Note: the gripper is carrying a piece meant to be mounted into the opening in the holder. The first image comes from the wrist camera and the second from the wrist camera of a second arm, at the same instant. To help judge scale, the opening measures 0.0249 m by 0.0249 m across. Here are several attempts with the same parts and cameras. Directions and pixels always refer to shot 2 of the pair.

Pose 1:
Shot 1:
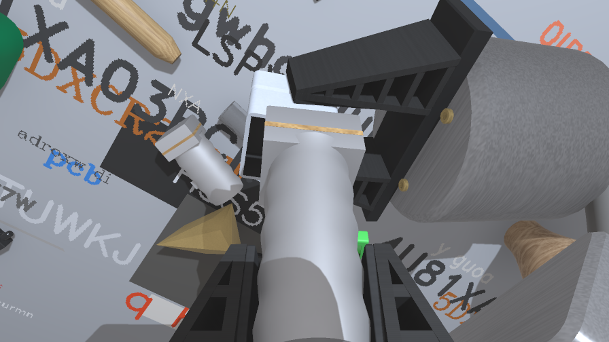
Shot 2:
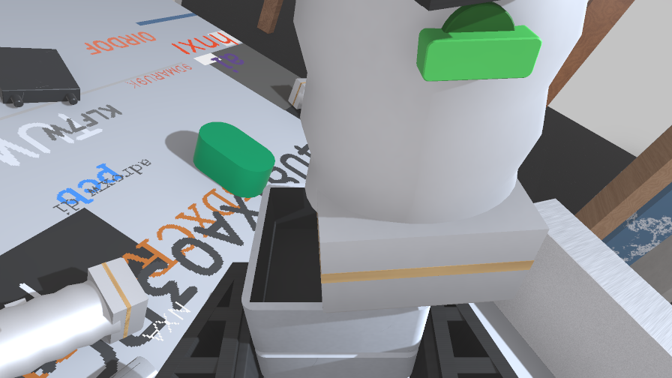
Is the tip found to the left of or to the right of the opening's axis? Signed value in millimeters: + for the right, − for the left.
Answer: 9.9

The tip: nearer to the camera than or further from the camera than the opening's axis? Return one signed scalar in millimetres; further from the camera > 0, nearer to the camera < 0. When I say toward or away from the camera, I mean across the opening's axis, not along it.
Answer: -3.2

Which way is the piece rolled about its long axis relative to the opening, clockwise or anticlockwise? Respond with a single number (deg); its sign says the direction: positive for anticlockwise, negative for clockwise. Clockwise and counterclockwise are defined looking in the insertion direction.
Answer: 5
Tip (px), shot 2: x=399, y=239
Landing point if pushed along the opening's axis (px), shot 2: x=397, y=257
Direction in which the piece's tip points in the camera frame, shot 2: [0.00, 0.74, 0.67]

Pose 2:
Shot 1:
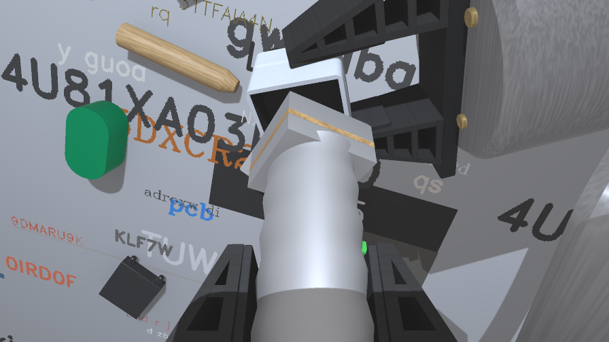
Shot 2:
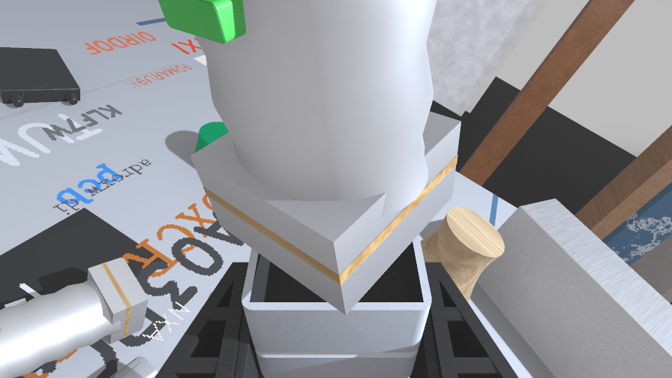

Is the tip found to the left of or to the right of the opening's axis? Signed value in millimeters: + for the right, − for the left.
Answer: 0.0

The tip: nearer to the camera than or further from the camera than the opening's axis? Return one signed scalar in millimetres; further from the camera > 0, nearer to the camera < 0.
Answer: -2.1
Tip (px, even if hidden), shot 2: x=336, y=217
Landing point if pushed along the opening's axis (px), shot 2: x=336, y=246
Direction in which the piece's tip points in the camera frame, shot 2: [0.11, 0.73, 0.68]
